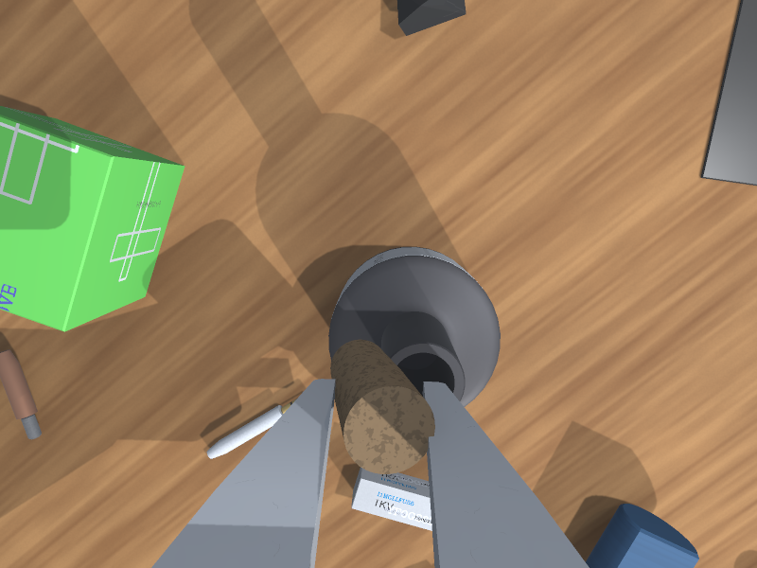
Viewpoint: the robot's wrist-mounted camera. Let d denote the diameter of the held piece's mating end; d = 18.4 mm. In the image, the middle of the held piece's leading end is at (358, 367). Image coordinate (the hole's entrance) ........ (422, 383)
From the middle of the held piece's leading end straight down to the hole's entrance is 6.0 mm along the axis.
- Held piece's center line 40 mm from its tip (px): (388, 426)
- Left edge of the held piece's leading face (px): (330, 370)
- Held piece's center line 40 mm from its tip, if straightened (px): (350, 425)
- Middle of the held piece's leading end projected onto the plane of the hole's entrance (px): (359, 360)
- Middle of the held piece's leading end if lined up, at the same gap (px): (424, 390)
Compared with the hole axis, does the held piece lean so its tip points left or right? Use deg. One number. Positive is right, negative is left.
-11
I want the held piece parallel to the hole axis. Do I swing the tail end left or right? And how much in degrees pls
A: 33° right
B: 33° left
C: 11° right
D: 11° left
D
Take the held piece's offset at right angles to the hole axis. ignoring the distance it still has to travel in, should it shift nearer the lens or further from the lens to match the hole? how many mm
further from the lens, 7.6 mm
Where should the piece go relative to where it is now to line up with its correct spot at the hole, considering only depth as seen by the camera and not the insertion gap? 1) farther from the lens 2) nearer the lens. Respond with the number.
1
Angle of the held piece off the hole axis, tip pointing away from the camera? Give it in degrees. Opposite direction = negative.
-1
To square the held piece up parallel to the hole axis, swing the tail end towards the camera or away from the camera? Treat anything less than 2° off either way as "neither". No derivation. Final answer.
neither
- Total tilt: 11°
